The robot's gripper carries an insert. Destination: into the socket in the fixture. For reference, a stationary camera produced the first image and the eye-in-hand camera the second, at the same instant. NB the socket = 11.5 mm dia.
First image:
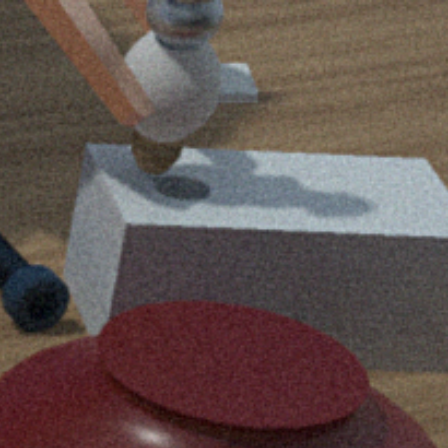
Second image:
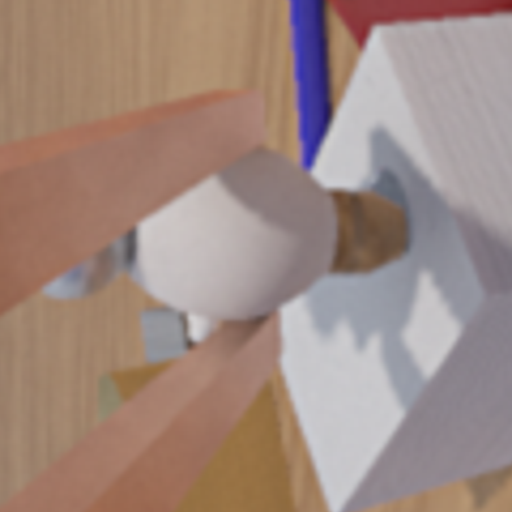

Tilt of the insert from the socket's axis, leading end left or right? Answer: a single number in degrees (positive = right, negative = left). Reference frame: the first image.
-1
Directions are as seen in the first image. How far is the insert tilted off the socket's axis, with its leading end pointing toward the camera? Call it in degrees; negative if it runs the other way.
-11
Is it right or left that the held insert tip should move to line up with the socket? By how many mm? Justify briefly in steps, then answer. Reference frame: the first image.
Leading end at (152, 165), socket at (181, 187)
Gap along the axis ≈ 2.3 mm
Pushed straight in, it lands at (150, 175)
Its miss has a component of 32.0 px left
Scale that way ≈ 5.12 px/mm
Offset = 32.0 / 5.12 = 6.2 mm
=> right, 6.2 mm
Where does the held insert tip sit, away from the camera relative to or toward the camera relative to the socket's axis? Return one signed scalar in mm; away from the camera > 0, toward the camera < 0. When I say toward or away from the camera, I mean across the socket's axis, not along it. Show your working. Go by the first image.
The first image: leading end at (152, 165), socket at (181, 187)
The second image: leading end at (398, 232), socket at (390, 214)
Let g be the gap along the axis, d the offset away from the first image's camera, and s the offset to the right in the first image
s ≈ -6.3 mm
In the first image it looks 3.4 mm out along the axis: 0.92 g + 0.39 d = 3.4
In the second image it looks 2.3 mm across the axis (down is positive): 0.99 d + 0.16 s = 2.3
Solving: g = 2.3 mm, d = 3.3 mm
=> 3.3
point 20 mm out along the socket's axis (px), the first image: (199, 92)
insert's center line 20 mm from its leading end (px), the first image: (170, 79)
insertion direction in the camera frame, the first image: [-0.08, 0.84, 0.54]
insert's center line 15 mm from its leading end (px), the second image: (268, 231)
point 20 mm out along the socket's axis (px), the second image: (226, 242)
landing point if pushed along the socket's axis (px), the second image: (416, 229)
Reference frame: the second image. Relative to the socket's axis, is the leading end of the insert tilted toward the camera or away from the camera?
toward
